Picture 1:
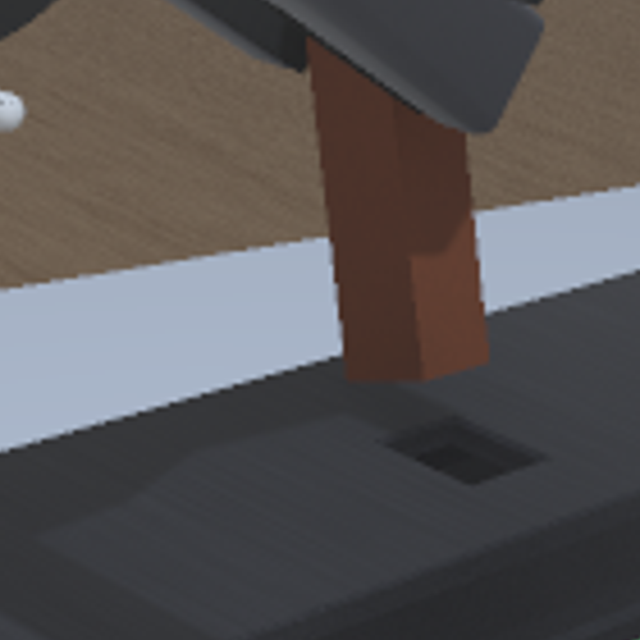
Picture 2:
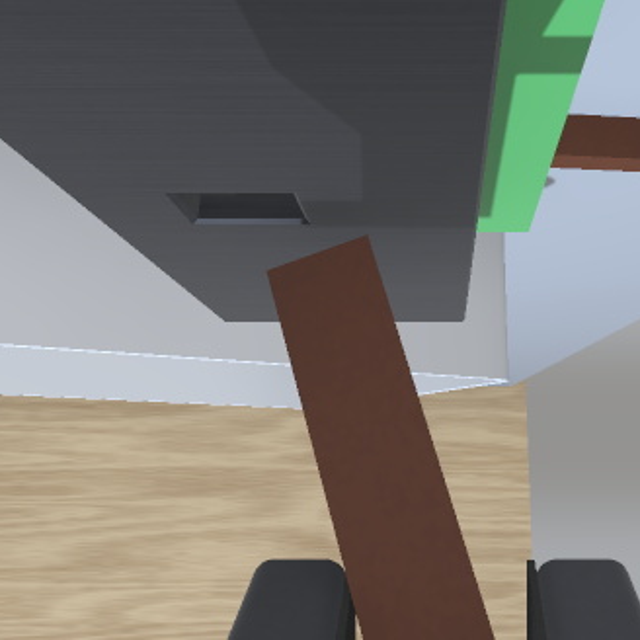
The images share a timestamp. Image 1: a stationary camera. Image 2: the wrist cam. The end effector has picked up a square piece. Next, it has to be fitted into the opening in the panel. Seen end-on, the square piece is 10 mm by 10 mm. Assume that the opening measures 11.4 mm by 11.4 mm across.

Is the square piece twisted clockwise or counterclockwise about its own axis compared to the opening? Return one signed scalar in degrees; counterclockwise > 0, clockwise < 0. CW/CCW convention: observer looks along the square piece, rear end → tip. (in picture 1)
0.0

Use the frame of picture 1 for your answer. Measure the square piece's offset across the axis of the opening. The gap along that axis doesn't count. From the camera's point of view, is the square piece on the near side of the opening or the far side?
The far side.

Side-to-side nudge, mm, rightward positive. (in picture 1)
5.4 mm

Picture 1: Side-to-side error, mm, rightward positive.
-5.4 mm

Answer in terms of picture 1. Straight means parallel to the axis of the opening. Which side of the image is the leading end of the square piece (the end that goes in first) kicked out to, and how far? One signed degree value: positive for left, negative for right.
-15.2°

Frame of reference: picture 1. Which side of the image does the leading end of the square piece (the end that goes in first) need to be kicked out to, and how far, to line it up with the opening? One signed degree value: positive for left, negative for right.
15.2°

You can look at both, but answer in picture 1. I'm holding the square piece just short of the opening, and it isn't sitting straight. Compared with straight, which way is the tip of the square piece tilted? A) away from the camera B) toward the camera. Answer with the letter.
B

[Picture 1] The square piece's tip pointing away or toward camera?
toward
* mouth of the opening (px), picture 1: (462, 449)
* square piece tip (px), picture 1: (418, 371)
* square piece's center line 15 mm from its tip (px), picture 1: (400, 220)
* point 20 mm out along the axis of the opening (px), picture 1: (495, 254)
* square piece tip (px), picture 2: (322, 262)
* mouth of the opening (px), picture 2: (241, 209)
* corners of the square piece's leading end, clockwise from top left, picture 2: (266, 270), (367, 234), (373, 255), (281, 289)
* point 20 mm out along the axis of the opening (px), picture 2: (219, 431)
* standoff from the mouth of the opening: 4.8 mm
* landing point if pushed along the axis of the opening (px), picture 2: (325, 214)
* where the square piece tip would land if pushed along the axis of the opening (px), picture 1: (411, 416)
